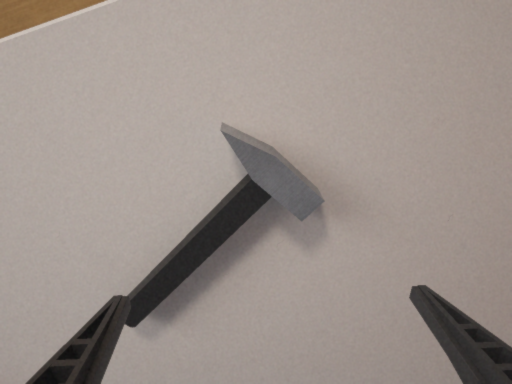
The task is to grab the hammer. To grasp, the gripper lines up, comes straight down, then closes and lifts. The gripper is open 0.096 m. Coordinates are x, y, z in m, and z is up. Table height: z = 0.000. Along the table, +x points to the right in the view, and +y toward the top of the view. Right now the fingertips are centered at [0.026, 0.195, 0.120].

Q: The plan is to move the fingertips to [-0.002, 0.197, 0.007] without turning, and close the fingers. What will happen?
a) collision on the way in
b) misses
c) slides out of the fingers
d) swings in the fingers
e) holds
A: a

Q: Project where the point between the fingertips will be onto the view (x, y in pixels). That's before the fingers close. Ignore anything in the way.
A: [212, 171]

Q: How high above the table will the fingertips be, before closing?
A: 0.007 m

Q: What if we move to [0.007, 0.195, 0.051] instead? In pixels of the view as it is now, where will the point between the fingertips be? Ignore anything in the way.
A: [224, 204]

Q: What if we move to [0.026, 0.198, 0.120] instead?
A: [273, 289]
